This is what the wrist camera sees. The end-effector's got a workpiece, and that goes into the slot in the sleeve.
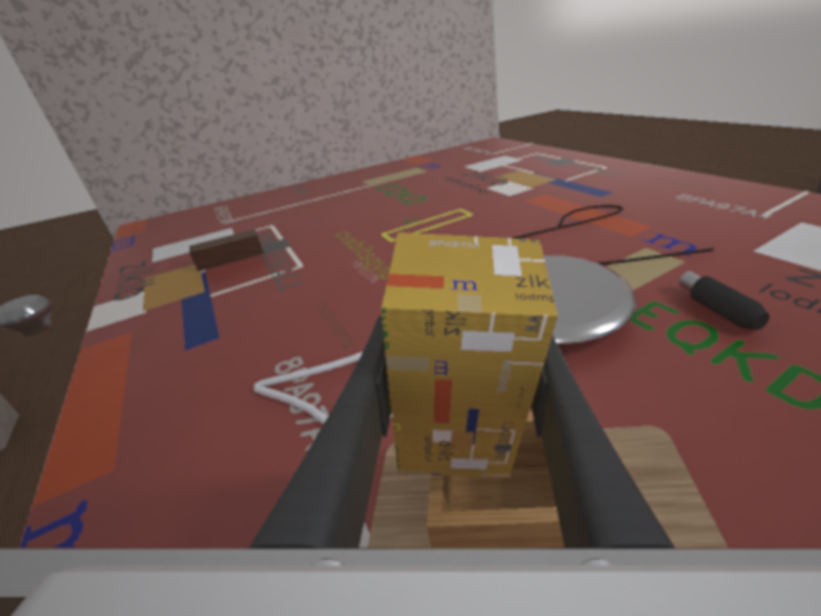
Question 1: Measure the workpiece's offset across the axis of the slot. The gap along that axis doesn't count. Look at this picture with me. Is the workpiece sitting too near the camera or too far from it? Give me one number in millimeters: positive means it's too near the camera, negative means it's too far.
-7 mm
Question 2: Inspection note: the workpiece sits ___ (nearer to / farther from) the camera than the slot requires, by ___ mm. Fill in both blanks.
Farther from, 7 mm
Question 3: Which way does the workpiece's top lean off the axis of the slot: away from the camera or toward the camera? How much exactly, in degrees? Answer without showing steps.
toward, 12°
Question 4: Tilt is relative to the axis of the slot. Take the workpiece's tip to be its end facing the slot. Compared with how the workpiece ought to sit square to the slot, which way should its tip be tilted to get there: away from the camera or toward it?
Toward it
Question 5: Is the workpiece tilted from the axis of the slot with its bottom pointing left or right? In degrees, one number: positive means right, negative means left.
-8
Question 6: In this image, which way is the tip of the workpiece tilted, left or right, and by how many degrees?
Left, 8 degrees
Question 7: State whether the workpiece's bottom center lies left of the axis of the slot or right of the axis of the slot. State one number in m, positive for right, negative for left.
-0.016
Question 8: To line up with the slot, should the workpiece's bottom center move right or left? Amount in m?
right, 0.016 m
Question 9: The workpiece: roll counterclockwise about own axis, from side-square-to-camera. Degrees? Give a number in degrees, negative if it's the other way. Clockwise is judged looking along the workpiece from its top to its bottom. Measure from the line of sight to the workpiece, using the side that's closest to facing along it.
4
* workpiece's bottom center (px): (454, 436)
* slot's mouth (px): (505, 461)
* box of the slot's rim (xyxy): [441, 419, 580, 512]
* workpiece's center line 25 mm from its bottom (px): (458, 394)
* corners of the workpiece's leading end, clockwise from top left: (406, 400), (503, 404), (509, 477), (397, 474)
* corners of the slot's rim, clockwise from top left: (446, 425), (558, 419), (580, 506), (441, 512)
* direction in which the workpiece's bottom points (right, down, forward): [-0.06, 0.76, 0.65]
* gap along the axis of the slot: 0.007 m
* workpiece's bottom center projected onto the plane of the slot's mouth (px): (456, 449)
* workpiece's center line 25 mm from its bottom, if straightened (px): (446, 382)
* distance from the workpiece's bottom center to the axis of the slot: 0.018 m
